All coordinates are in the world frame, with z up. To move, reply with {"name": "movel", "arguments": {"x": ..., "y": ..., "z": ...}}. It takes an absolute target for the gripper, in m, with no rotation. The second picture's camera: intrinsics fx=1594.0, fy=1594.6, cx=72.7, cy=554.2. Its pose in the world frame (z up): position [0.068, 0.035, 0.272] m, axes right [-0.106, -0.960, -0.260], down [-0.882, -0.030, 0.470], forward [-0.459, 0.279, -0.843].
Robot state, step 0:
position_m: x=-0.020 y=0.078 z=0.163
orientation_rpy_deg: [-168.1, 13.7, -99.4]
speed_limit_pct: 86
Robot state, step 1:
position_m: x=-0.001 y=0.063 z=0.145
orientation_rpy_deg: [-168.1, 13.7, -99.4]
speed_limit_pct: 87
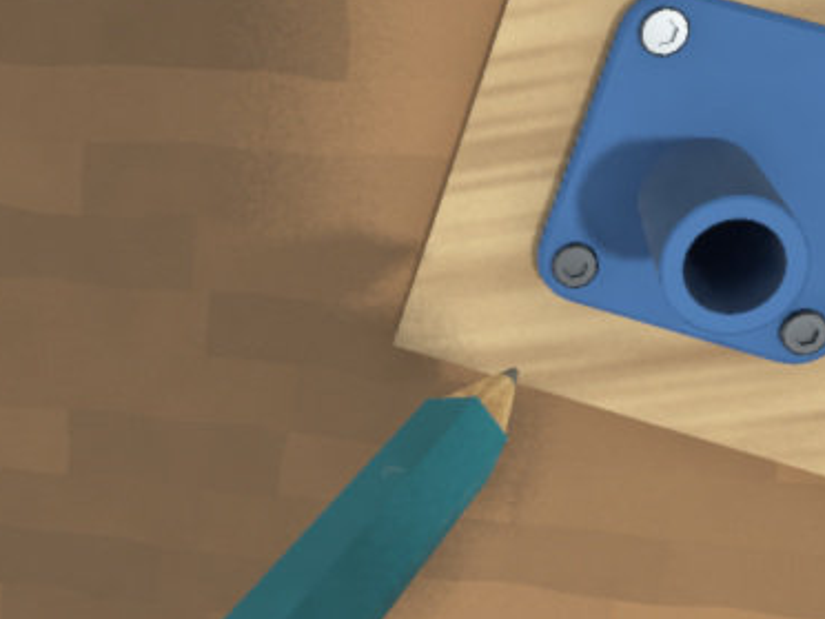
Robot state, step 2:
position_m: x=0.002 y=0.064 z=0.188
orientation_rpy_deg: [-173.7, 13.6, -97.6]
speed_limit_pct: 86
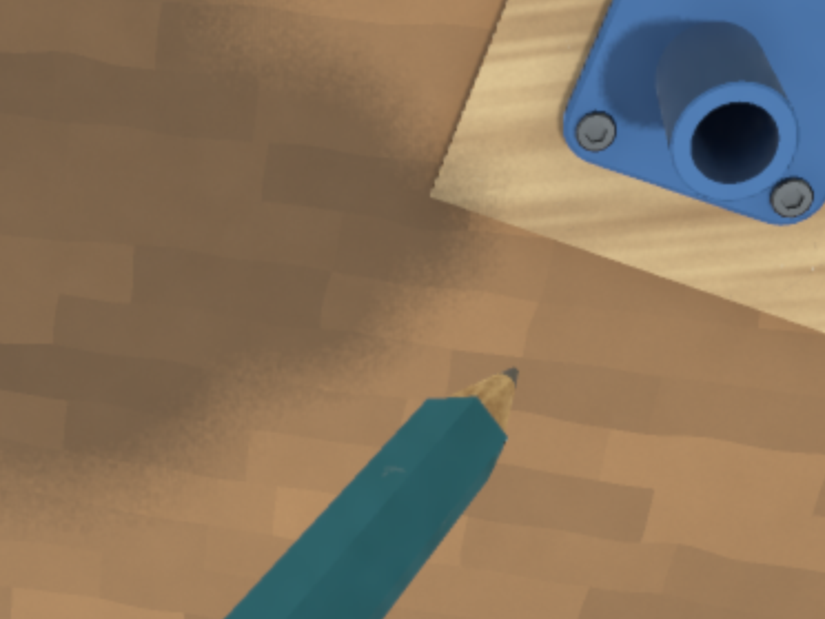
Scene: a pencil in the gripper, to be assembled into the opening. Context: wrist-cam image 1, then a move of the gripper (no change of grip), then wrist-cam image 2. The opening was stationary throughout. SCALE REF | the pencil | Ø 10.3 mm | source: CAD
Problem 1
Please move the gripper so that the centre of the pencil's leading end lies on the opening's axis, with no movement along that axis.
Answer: {"name": "movel", "arguments": {"x": 0.011, "y": 0.037, "z": 0.188}}
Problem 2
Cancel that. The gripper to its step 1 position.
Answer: {"name": "movel", "arguments": {"x": -0.001, "y": 0.063, "z": 0.145}}
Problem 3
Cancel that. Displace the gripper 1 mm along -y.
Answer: {"name": "movel", "arguments": {"x": 0.002, "y": 0.063, "z": 0.188}}
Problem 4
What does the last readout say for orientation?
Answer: [-173.7, 13.6, -97.6]
